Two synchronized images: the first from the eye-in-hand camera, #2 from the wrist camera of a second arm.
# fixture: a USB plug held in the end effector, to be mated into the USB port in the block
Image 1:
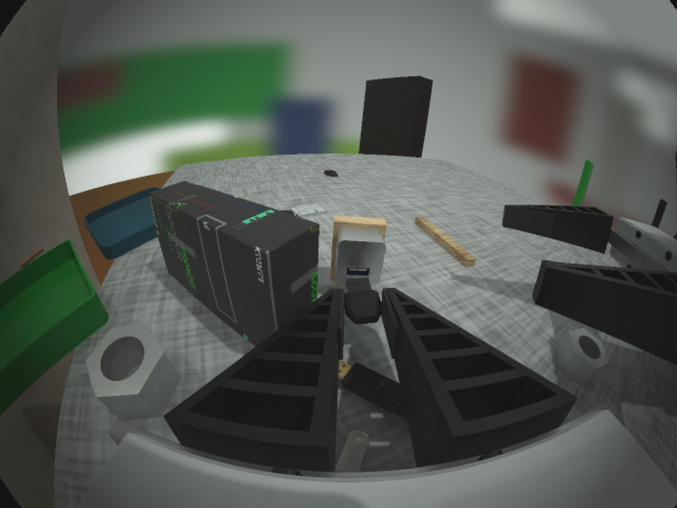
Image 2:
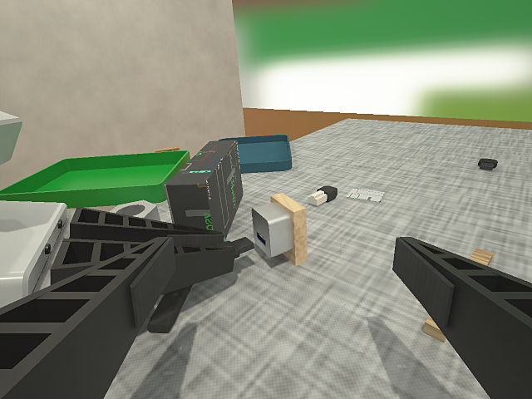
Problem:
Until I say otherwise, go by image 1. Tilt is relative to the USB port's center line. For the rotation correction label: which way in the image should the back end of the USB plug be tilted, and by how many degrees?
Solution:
Left, 3°
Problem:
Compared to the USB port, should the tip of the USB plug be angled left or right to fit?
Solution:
Right.
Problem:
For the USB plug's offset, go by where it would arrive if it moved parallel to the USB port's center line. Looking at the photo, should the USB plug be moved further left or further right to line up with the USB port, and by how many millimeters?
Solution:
Further right, 1.0 mm
